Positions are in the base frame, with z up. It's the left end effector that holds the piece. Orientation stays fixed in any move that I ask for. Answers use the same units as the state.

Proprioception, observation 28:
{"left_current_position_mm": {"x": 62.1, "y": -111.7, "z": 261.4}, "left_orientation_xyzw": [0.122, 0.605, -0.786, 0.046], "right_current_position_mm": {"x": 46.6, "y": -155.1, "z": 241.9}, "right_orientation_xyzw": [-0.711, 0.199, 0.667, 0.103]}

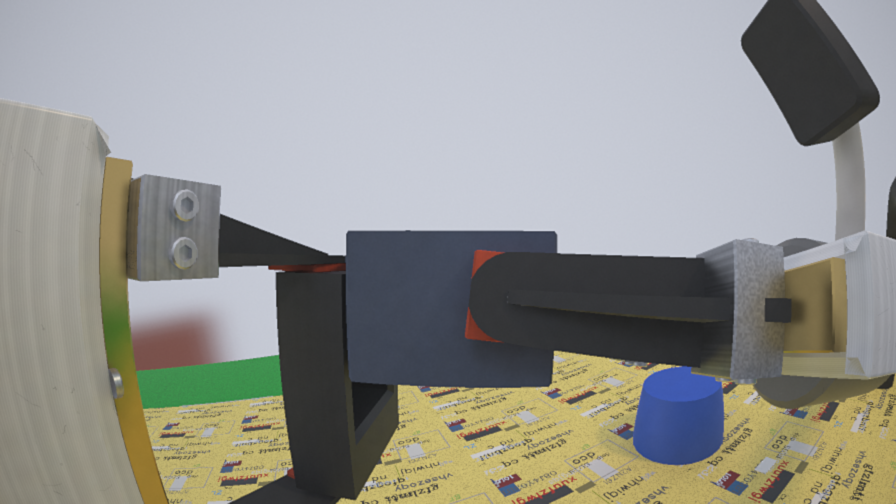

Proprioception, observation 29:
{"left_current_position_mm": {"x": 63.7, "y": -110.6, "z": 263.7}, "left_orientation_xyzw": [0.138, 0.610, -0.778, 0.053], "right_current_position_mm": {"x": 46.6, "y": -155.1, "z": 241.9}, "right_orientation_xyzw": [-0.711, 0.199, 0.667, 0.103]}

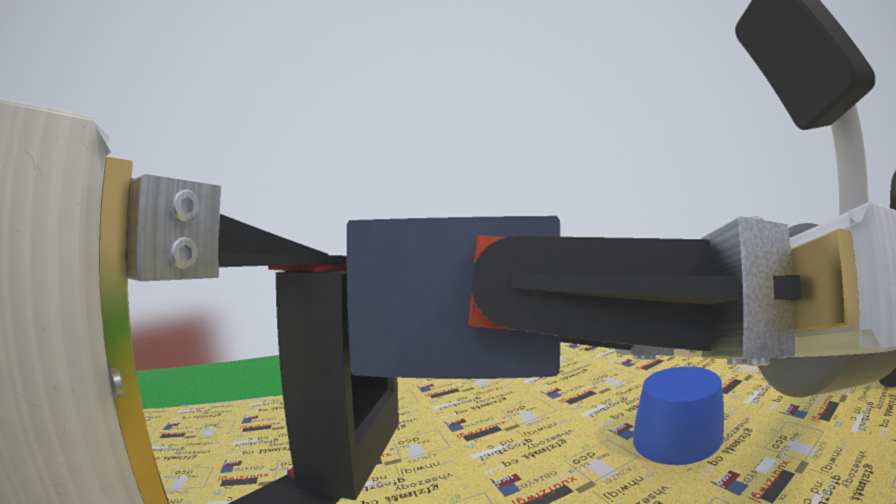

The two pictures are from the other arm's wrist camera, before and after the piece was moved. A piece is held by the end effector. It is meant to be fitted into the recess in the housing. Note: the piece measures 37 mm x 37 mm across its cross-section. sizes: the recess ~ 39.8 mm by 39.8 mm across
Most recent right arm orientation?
[-0.711, 0.199, 0.667, 0.103]
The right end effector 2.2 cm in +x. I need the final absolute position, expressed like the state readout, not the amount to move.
{"x": 68.6, "y": -155.1, "z": 241.9}
